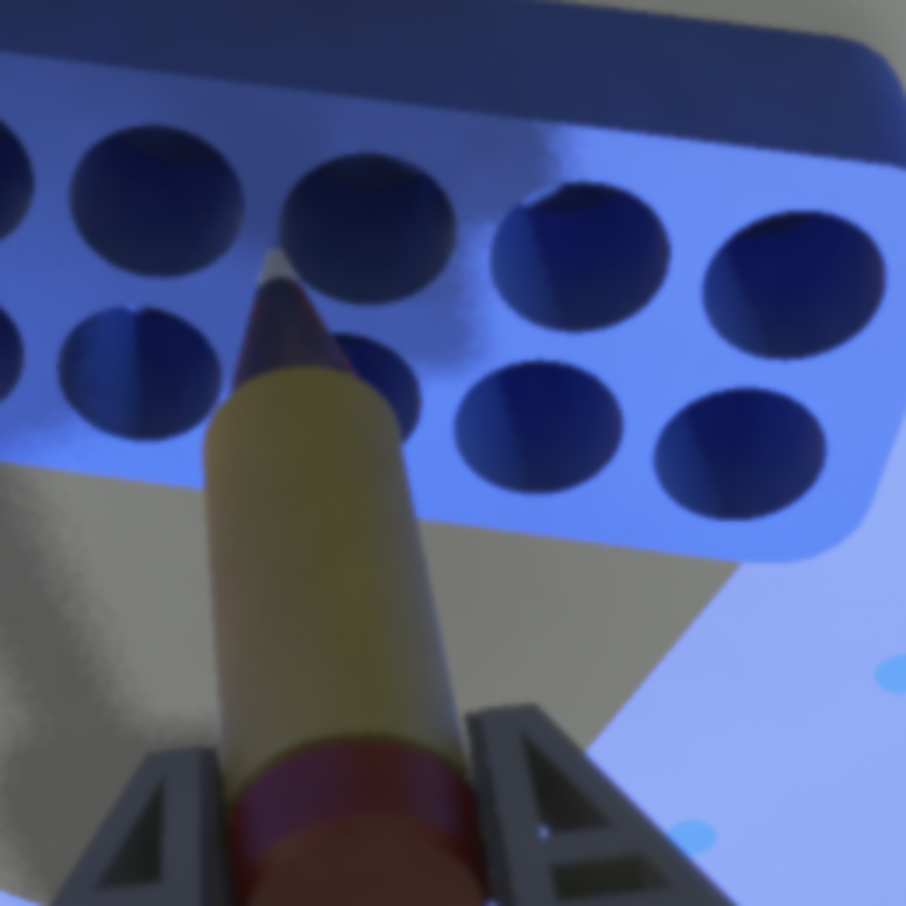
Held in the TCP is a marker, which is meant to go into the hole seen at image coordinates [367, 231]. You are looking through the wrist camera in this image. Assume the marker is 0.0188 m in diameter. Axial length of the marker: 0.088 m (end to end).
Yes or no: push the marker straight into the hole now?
No. Tilt the marker's tail end 8° to the left, pivoting on its leading end. Move the marker 10 mm to the right and 3 mm toward the viewer. Then guide it straight in.
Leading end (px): (274, 255)
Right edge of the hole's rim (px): (456, 238)
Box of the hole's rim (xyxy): [278, 152, 457, 306]
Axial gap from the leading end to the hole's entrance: 2 mm
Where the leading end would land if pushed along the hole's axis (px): (275, 245)
